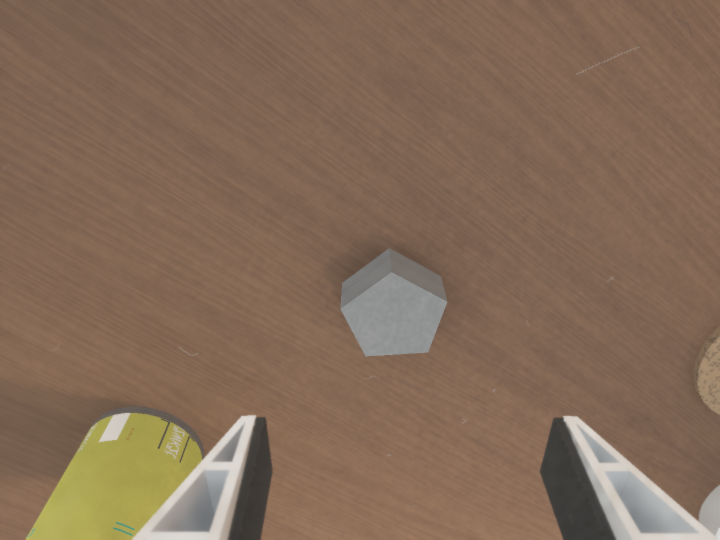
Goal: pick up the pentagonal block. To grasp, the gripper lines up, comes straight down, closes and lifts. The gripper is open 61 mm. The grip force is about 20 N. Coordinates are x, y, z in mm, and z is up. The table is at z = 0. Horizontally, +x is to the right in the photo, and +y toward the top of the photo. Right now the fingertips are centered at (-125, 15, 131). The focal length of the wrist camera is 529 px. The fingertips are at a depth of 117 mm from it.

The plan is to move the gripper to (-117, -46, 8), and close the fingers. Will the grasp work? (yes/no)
yes

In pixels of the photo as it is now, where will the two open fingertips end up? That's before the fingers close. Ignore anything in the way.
(336, 328) and (463, 328)

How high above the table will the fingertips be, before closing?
8 mm

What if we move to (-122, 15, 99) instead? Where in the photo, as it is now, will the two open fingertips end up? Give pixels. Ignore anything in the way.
(301, 349) and (523, 349)

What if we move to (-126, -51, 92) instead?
(302, 484) and (478, 485)

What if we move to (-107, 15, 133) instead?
(351, 450) and (630, 450)

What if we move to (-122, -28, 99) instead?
(306, 456) and (500, 456)
